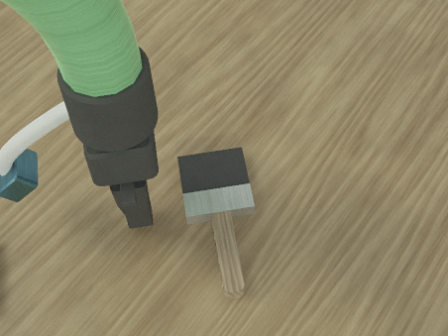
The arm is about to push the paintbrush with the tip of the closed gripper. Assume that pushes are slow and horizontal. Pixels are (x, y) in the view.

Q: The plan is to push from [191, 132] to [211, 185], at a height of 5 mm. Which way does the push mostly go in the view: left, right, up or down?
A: down

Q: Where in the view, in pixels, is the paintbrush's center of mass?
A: [219, 205]

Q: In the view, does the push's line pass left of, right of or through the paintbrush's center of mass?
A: Through it

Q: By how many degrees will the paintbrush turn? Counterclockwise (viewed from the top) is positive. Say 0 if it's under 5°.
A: 0
